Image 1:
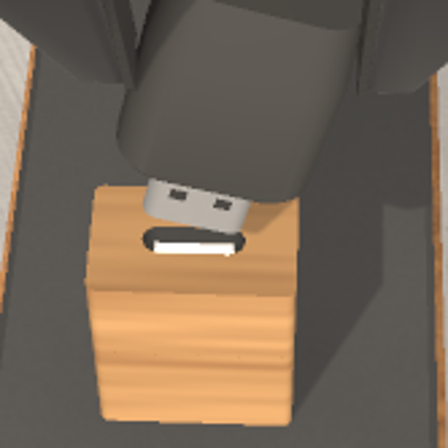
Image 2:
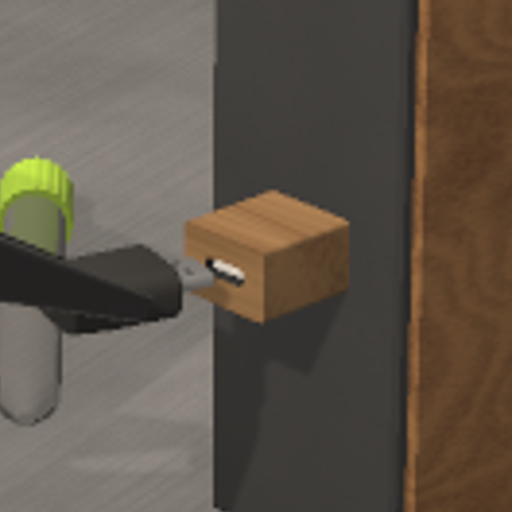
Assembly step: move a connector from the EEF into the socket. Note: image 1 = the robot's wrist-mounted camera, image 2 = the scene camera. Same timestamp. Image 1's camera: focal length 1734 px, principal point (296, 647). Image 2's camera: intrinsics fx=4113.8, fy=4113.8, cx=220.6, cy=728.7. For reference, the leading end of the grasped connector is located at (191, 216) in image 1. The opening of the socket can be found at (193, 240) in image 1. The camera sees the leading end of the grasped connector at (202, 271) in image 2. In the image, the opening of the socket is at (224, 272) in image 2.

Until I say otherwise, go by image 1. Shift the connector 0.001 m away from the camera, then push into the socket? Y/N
No. Tilt the connector's back end 14.7 deg left, pivoting on its leading end. Then make that move, and push it straight in.
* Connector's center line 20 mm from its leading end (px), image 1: (255, 28)
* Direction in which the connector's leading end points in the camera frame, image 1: [-0.28, 0.46, 0.84]
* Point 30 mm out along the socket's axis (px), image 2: (73, 327)
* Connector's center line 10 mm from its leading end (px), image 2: (142, 283)
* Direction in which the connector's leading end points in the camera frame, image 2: [0.88, -0.23, 0.41]
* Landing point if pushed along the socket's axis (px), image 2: (224, 263)
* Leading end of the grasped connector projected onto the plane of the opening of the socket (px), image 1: (193, 253)
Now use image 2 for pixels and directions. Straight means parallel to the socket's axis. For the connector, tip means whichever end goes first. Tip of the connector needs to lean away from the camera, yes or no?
Yes
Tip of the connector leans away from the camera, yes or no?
No
